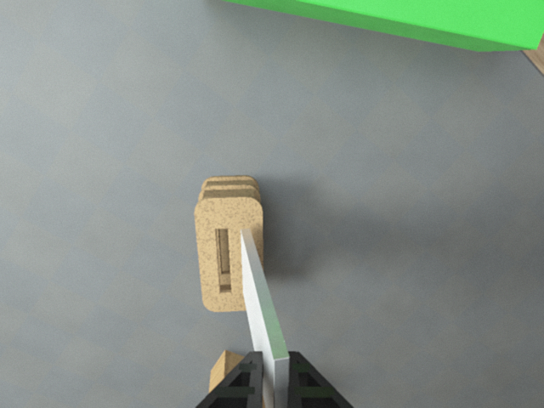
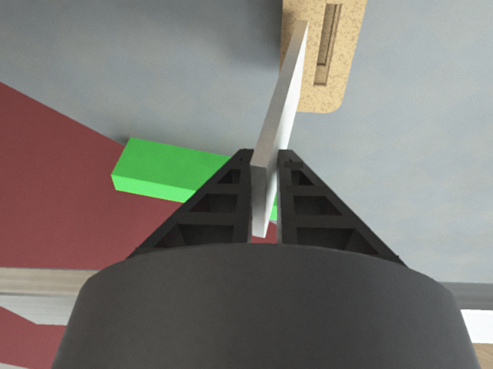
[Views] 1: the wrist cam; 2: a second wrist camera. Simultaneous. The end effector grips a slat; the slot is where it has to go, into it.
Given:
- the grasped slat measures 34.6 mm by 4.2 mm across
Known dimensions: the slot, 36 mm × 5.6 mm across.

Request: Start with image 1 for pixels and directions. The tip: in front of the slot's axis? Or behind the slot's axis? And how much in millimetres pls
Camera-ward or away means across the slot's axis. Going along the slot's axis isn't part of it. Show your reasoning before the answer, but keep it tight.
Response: Image 1: tip at (246, 261), slot at (224, 262)
Image 2: tip at (298, 61), slot at (325, 49)
Let g be the gap along the axis, d the offset away from image 1's camera, and s the offset to the right in image 1
s ≈ 10.6 mm
In image 1 it looks -1.1 mm out along the axis: 0.52 g + 0.85 d - 0.05 s = -1.1
In image 2 it looks 3.5 mm out along the axis: 0.49 g - 0.85 d - 0.22 s = 3.5
Solving: g = 5.2 mm, d = -3.9 mm
So: in front, 3.9 mm
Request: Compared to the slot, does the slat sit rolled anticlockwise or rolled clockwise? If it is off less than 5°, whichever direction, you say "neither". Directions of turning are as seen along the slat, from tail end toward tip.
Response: neither
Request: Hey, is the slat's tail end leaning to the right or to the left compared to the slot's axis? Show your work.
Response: Tip at (246, 261)
50 mm back along its center line: (264, 337)
If it were straight, that would be at (248, 338)
The difference has a component of 16.2 px to the right
At about 2.92 px/mm, that's 16.2 / 2.92 = 5.5 mm
Its tail end leans asin(5.5 / 50) = 6° that way, so its tip points to the left
So: right
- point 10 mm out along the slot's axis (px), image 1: (223, 273)
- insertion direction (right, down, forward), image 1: [-0.09, -0.38, 0.92]
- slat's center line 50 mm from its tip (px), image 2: (276, 142)
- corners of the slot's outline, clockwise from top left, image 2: (325, 3), (340, 4), (325, 86), (313, 85)
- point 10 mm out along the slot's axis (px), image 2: (325, 62)
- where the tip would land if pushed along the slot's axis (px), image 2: (299, 55)
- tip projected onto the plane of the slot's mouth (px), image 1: (246, 255)
